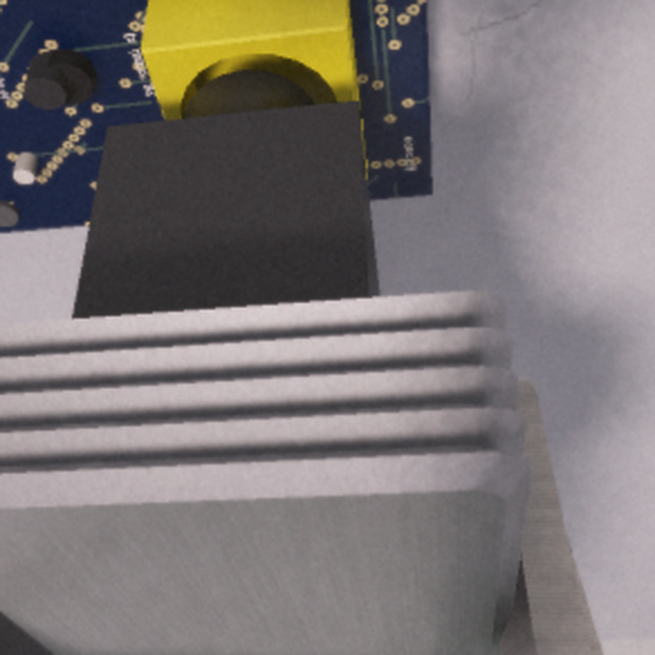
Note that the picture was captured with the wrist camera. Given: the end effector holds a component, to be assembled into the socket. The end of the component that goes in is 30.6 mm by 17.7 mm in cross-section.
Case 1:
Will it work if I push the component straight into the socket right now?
Yes. It's lined up and straight, so push it straight in.
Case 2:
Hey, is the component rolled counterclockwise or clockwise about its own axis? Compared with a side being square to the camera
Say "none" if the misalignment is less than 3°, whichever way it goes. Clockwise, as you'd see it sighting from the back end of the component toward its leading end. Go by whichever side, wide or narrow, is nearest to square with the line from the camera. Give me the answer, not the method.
Counterclockwise
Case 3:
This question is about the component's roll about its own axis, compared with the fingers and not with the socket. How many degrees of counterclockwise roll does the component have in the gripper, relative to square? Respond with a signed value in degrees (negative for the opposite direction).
10
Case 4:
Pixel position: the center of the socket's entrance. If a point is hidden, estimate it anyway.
[267, 149]
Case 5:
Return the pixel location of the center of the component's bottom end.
[260, 151]
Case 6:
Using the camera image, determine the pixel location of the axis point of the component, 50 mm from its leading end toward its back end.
[246, 501]
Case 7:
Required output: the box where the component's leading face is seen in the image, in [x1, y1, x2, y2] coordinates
[189, 70, 326, 218]
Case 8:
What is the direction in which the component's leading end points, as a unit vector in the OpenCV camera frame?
[0.03, -0.78, 0.62]
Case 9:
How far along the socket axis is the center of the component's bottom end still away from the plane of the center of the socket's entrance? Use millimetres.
0.2 mm
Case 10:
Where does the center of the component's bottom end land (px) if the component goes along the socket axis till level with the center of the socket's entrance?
[260, 150]
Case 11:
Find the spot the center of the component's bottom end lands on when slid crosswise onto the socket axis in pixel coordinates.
[267, 150]
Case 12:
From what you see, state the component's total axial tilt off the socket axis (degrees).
0°
